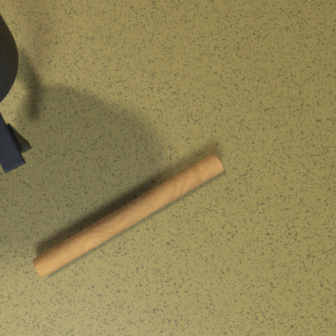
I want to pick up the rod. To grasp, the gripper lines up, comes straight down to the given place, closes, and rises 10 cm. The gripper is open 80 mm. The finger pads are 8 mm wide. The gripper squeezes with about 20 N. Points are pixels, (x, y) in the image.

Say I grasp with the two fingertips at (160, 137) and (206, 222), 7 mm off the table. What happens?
It's held firmly, and lifts cleanly.
